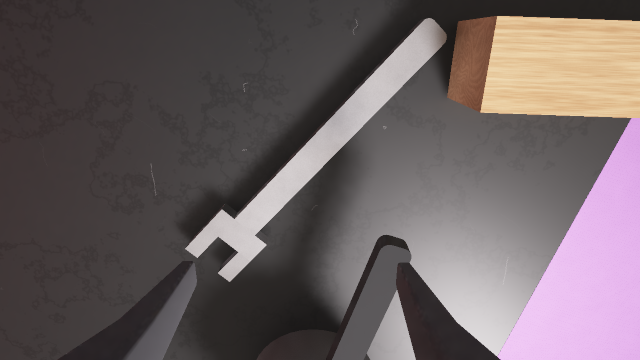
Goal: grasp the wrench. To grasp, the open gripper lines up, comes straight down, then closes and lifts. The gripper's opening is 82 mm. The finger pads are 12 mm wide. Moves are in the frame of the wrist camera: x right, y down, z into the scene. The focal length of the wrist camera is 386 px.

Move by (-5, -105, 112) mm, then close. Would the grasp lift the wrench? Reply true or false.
false
